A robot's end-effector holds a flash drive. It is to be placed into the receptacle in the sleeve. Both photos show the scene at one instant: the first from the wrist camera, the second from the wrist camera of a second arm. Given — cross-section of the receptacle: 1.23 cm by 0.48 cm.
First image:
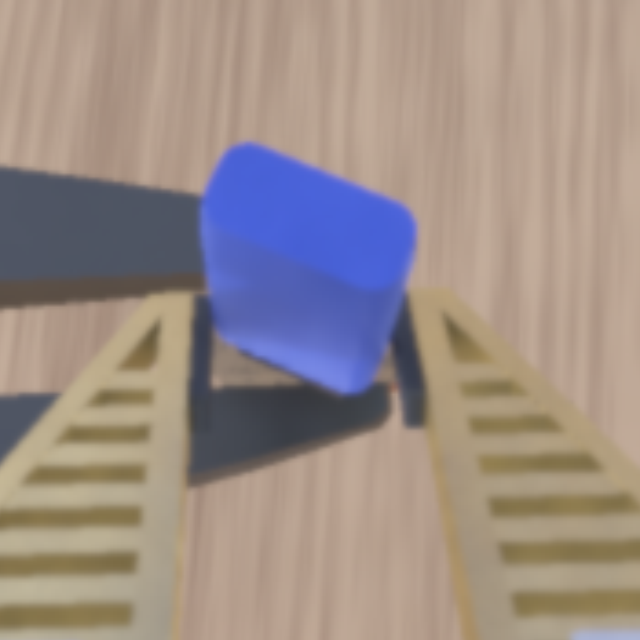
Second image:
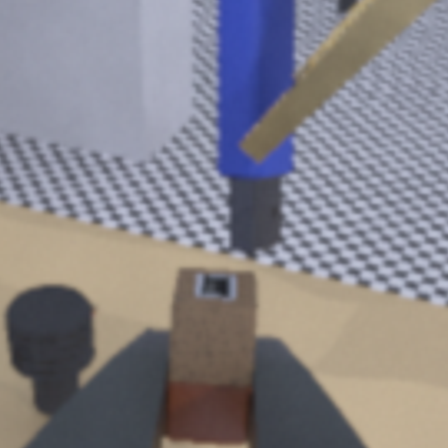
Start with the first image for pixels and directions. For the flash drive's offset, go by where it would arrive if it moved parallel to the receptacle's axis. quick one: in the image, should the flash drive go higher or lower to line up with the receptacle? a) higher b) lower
a

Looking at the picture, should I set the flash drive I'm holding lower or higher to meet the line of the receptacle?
higher

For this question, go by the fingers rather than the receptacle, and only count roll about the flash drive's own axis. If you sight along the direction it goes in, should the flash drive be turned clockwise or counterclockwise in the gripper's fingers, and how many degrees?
Counterclockwise, 25 degrees

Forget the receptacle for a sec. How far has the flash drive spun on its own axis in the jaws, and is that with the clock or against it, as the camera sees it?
25 degrees with the clock

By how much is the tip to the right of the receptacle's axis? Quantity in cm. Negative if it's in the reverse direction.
0.01

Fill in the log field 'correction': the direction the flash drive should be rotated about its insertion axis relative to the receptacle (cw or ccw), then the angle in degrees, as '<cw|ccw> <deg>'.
ccw 25

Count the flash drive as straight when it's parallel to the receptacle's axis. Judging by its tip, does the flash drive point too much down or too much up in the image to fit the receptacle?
down

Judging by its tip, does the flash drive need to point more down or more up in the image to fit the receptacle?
up

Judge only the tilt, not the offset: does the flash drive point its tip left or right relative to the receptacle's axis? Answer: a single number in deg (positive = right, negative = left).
-5
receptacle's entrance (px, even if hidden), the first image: (301, 310)
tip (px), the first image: (297, 357)
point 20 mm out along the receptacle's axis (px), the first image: (285, 278)
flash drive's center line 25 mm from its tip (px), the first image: (302, 301)
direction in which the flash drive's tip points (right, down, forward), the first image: [0.00, 0.40, 0.92]
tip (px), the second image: (255, 248)
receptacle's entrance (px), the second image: (216, 285)
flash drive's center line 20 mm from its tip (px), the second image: (256, 124)
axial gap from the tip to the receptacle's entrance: 0.68 cm
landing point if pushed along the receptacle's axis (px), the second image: (252, 288)
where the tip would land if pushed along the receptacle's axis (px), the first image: (302, 365)

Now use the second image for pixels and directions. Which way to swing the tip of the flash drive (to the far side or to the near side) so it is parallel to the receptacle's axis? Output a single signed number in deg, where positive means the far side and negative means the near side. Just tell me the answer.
5

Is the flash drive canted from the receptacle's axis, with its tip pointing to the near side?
yes
